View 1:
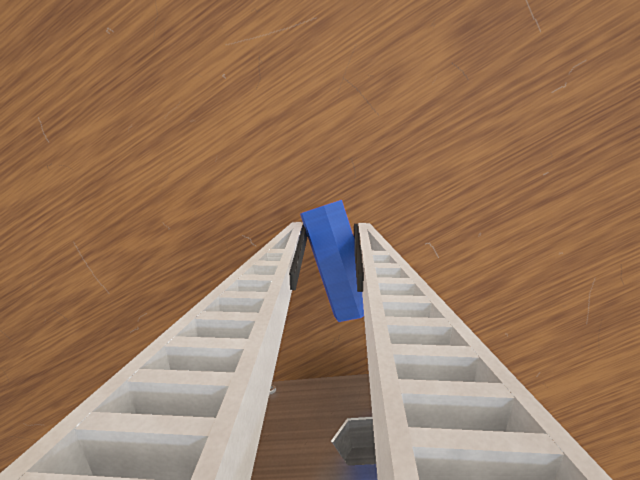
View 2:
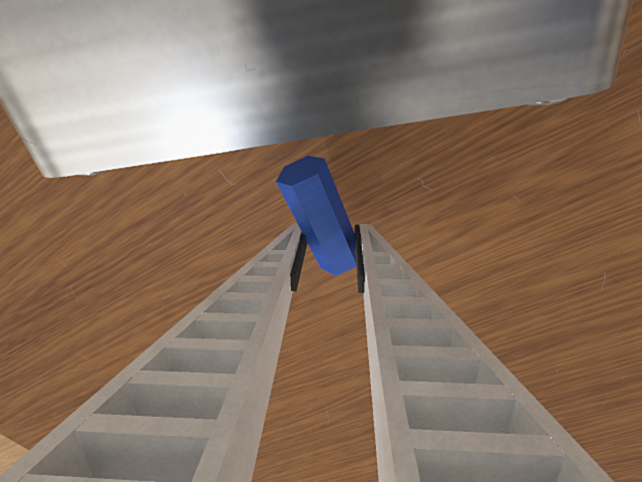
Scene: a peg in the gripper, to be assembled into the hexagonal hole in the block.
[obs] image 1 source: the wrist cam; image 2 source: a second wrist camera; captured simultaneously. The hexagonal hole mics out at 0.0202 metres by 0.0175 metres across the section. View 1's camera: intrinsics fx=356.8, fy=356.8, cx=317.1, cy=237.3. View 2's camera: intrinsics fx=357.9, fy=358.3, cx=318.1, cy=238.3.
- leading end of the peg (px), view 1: (354, 312)
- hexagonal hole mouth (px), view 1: (364, 439)
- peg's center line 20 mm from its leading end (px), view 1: (338, 262)
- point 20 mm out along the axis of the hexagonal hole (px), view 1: (356, 386)
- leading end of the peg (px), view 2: (300, 169)
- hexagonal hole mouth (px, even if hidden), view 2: (265, 87)
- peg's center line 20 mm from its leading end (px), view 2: (321, 217)
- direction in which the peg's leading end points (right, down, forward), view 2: [-0.35, -0.72, -0.60]
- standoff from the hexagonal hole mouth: 28.9 mm
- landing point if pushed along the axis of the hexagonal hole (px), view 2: (280, 72)
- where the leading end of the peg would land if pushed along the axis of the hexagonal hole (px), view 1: (363, 377)
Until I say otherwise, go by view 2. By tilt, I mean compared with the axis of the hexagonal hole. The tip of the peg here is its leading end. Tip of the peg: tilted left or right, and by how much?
Left by 12°
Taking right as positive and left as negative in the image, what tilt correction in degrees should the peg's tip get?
12°
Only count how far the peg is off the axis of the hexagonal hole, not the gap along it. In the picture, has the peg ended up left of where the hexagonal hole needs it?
No
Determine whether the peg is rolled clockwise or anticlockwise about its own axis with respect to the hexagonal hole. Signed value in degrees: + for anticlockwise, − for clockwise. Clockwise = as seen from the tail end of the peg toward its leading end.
-15
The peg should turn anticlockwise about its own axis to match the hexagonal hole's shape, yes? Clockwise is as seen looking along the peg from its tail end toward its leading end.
yes
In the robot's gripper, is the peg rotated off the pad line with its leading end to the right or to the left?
left
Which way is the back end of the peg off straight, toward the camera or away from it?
Away from the camera, by 8°.
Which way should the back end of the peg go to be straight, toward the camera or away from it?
Toward the camera, by 8°.
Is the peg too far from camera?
Yes
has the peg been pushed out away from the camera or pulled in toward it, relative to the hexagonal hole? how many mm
pushed out away from the camera, 29.9 mm
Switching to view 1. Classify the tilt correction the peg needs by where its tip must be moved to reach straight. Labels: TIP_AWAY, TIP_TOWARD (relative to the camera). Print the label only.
TIP_AWAY
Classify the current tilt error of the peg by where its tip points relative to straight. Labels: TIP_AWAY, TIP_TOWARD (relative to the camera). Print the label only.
TIP_TOWARD
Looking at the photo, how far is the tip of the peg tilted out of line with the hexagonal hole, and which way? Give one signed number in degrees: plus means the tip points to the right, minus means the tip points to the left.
10°
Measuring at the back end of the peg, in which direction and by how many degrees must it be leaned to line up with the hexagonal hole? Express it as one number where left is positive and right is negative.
-10°
